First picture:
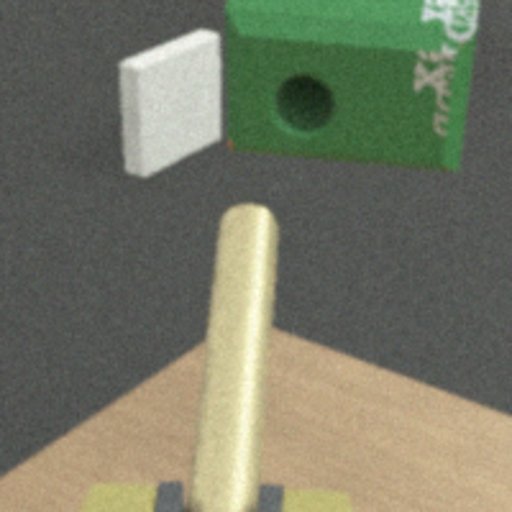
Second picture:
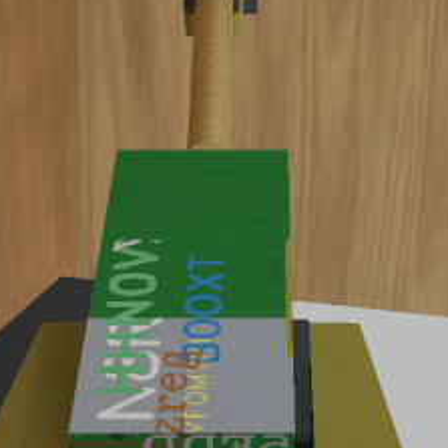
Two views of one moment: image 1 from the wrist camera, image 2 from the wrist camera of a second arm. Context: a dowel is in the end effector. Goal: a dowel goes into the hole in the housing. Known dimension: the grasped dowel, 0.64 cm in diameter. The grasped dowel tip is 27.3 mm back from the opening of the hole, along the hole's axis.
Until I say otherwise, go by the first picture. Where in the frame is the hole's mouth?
(303, 106)
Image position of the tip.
(249, 229)
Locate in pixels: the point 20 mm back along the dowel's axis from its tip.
(238, 343)
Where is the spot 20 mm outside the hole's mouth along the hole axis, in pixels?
(279, 192)
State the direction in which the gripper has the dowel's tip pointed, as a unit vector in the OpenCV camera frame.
[0.02, -0.74, 0.67]
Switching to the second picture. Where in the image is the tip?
(208, 158)
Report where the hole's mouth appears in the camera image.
(202, 271)
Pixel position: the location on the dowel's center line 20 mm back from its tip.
(211, 72)
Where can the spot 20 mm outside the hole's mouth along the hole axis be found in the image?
(208, 175)
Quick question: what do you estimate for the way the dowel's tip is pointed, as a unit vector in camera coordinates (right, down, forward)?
[0.01, 0.81, -0.59]
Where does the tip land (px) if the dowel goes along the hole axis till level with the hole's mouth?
(199, 284)
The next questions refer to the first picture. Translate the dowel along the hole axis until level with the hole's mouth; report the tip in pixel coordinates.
(284, 108)
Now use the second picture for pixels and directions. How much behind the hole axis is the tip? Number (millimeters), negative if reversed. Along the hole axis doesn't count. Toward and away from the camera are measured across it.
2.4
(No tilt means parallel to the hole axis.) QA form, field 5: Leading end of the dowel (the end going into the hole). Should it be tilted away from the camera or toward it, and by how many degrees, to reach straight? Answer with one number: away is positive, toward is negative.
-6°
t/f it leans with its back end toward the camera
true
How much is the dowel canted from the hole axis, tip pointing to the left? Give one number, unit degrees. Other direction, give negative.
-1
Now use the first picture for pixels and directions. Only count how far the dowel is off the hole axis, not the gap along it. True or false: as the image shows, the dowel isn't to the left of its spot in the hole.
False
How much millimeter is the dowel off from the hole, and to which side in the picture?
2.2 mm to the left
